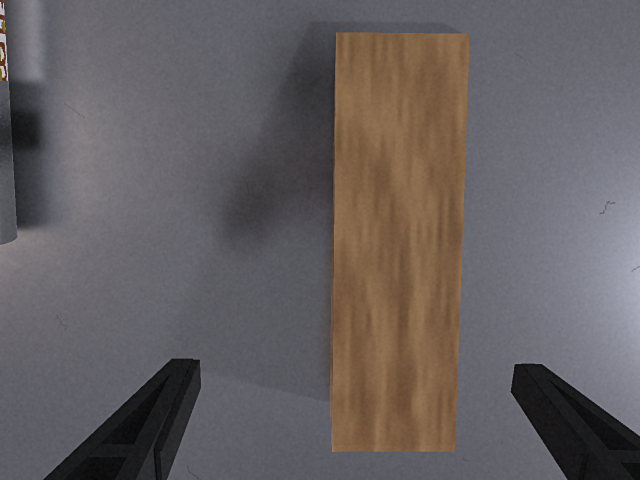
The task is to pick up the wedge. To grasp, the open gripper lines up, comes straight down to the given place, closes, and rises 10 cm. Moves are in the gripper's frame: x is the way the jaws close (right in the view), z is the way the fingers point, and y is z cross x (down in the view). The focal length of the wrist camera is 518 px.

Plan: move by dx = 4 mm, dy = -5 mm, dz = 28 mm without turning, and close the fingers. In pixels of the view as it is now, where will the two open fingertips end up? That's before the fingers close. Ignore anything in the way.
(240, 296) and (490, 300)

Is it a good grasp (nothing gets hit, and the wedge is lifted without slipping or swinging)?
No

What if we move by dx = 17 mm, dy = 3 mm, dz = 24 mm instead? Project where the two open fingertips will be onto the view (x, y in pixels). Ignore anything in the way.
(291, 332) and (543, 336)

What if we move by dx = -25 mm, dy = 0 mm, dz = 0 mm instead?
(74, 371) and (388, 375)
